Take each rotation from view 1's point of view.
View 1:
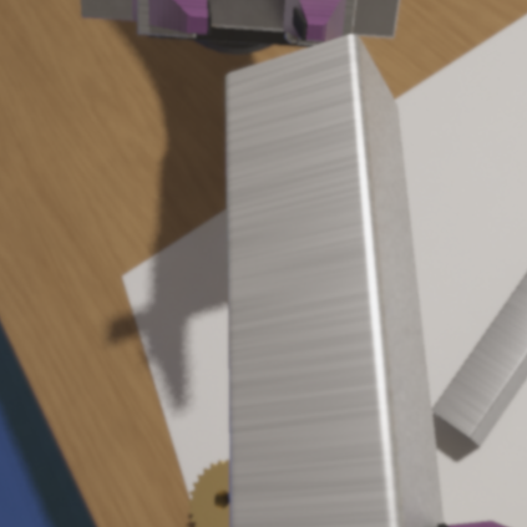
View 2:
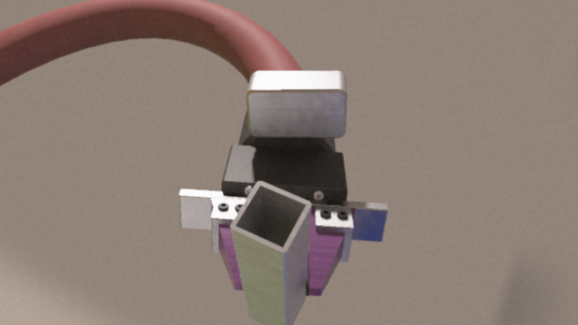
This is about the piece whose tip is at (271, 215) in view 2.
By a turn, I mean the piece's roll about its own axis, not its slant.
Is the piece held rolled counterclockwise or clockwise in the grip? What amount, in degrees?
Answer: 23° counterclockwise
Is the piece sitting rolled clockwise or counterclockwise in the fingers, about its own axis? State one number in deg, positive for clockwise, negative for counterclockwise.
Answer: -23
